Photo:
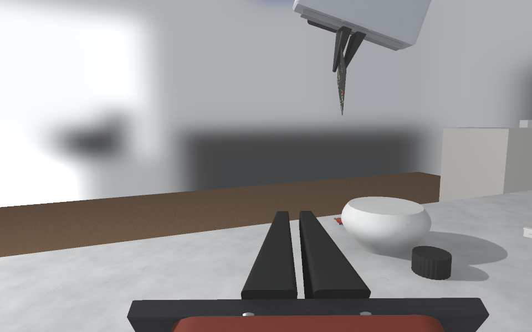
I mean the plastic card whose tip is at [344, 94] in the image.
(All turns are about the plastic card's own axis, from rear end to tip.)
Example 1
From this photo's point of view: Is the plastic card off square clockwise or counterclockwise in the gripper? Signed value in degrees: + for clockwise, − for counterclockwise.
-21.8
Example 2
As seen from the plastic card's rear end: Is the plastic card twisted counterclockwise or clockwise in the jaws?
Clockwise
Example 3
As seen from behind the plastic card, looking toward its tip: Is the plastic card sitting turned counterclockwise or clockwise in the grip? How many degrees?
Clockwise, 21.8°
